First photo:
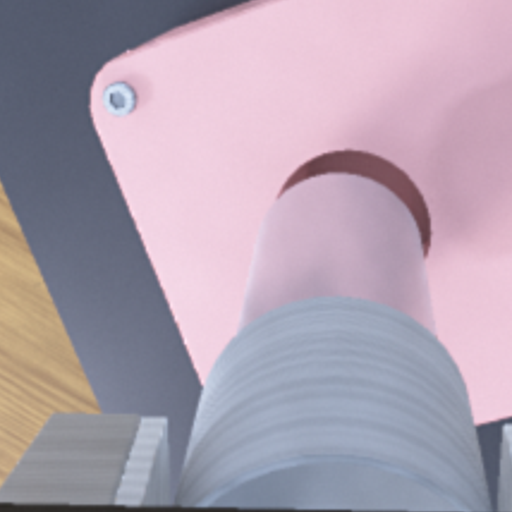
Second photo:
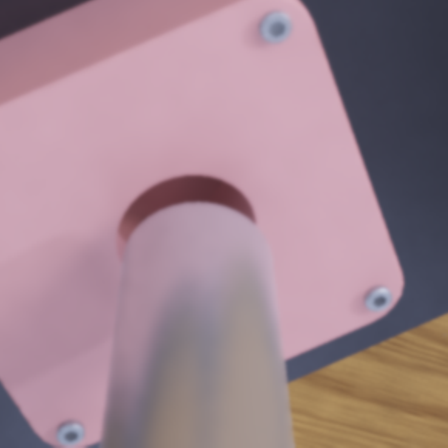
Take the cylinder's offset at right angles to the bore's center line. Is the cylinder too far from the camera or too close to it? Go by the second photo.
Too close to the camera, by 1 mm.
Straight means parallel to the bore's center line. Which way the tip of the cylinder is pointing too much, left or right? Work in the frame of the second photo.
It points too much to the right.
